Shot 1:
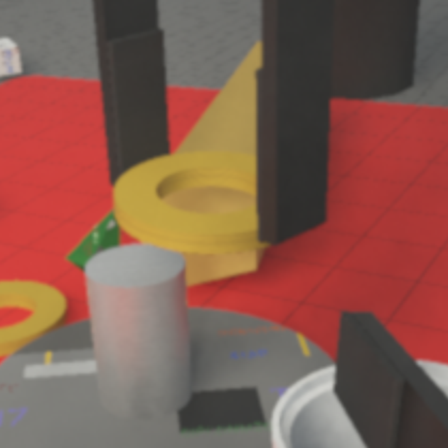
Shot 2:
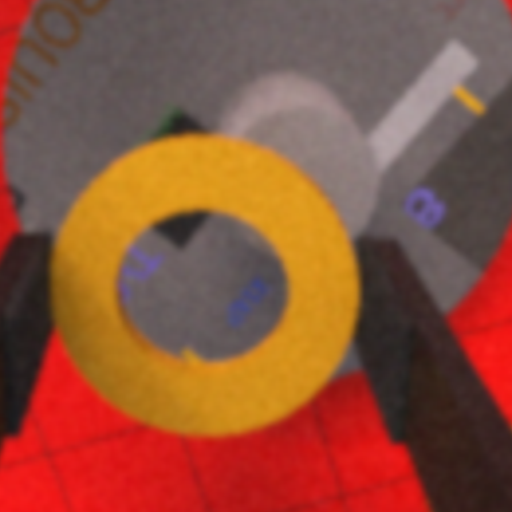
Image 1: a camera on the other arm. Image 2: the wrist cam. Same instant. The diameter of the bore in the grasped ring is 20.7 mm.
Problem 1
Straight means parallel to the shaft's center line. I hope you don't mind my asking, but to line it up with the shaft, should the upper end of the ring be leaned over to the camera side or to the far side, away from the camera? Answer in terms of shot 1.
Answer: Far side
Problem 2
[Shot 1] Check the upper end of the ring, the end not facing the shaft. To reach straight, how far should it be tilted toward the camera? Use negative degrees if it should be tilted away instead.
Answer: -4.2°
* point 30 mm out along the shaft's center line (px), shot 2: (327, 252)
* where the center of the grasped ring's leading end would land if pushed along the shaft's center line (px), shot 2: (203, 254)
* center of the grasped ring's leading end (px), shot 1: (210, 208)
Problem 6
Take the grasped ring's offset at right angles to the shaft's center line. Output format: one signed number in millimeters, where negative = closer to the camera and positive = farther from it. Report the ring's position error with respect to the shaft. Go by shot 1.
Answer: -3.2
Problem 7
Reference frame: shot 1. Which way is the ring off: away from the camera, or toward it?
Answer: toward
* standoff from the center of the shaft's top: 0.0121 m
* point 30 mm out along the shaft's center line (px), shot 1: (122, 117)
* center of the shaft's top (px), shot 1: (134, 264)
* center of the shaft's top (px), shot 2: (301, 184)
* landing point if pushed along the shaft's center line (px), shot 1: (212, 266)
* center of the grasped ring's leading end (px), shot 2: (204, 284)
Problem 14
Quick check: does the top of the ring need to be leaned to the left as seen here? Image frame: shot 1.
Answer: Yes.
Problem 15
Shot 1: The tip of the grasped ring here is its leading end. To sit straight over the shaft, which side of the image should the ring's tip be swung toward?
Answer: Right
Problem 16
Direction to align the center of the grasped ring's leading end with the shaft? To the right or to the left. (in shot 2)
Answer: right
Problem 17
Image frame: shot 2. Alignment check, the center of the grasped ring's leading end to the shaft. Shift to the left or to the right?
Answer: right
